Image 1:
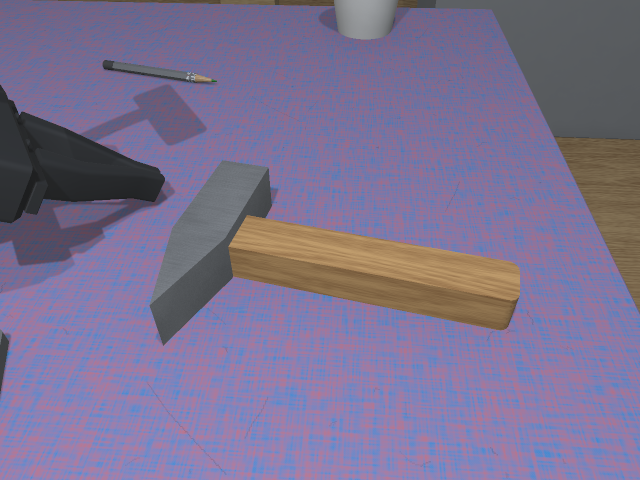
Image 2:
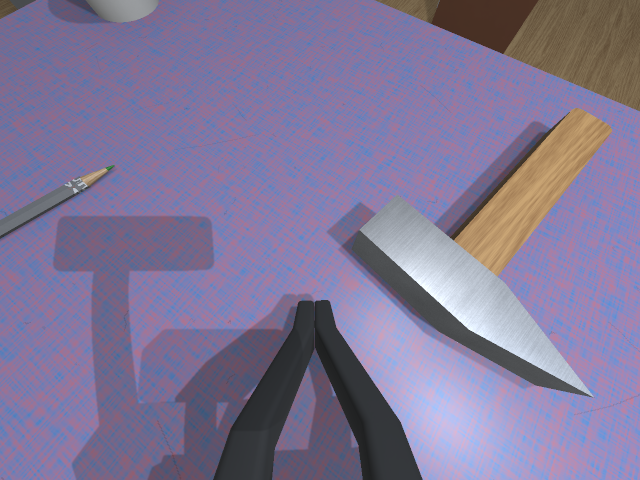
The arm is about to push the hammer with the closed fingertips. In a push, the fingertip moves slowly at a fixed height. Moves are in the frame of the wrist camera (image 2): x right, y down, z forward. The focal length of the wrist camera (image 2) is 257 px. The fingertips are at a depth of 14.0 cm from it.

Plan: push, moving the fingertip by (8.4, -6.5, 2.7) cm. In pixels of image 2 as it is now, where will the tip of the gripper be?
(443, 201)

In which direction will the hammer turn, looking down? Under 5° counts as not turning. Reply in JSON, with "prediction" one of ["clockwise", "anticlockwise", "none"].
{"prediction": "clockwise"}

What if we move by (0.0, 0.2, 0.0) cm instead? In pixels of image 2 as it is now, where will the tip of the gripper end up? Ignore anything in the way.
(314, 316)
